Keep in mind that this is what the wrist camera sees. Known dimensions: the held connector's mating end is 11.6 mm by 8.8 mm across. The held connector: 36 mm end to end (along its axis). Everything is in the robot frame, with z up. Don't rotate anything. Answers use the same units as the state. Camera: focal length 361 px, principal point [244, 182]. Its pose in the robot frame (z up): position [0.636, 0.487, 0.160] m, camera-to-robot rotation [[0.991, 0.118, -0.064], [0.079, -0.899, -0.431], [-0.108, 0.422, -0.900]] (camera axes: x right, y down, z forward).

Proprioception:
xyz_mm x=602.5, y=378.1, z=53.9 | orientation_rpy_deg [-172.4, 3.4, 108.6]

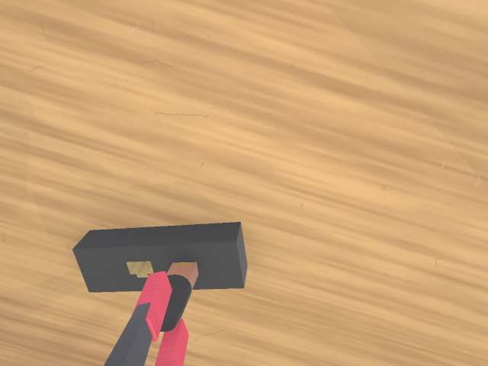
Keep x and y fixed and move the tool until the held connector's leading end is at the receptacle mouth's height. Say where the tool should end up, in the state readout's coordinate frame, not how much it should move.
x=602.5, y=378.1, z=52.2
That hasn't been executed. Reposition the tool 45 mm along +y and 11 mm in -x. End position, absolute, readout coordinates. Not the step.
x=591.5, y=423.1, z=53.9
